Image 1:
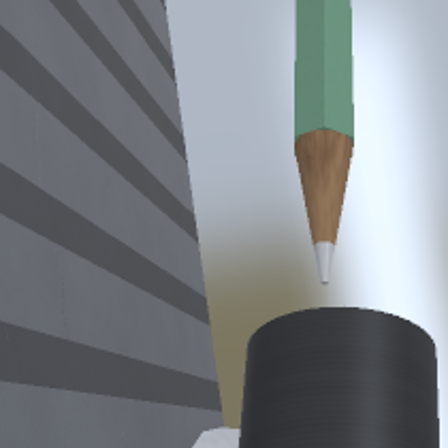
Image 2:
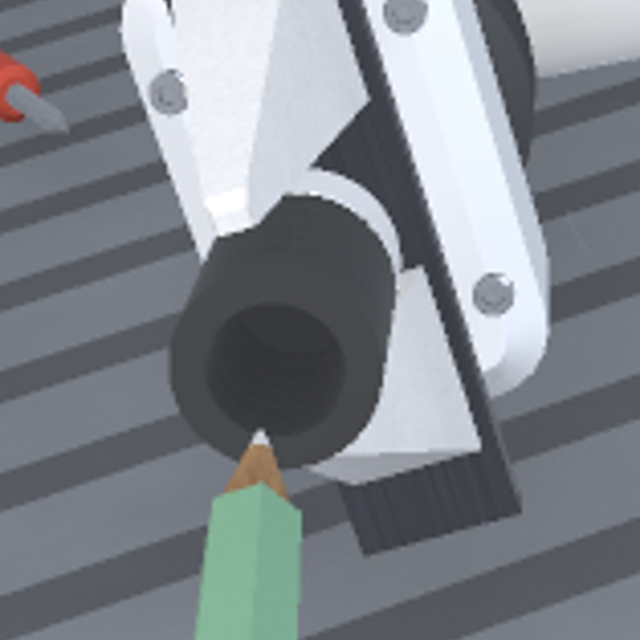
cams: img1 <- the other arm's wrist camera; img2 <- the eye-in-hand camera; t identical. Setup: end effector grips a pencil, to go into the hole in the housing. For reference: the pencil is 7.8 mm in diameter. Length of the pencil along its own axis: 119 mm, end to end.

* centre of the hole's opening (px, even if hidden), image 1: x=342, y=354
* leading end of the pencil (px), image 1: x=324, y=283
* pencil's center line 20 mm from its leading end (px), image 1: x=323, y=128
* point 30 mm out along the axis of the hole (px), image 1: x=347, y=124
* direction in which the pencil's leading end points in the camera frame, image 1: [0.04, 0.87, -0.50]
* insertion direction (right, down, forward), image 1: [0.01, 0.83, -0.56]
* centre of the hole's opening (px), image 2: x=275, y=371
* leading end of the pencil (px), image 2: x=260, y=434
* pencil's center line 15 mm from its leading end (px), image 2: x=254, y=513
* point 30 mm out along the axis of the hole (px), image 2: x=231, y=520
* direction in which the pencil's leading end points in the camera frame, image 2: [0.02, -0.50, 0.86]
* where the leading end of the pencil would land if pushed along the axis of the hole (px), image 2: x=272, y=394
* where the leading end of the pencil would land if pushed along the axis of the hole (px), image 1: x=321, y=358
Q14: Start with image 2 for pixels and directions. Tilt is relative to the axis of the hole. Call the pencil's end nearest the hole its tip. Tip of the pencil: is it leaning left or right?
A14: Left.
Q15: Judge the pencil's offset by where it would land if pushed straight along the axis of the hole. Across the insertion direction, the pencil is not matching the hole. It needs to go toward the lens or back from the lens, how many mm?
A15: Toward the lens, 2 mm.
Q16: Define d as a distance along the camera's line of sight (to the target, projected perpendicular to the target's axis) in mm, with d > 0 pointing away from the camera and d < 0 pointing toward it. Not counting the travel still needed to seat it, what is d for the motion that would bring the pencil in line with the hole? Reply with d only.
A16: -2
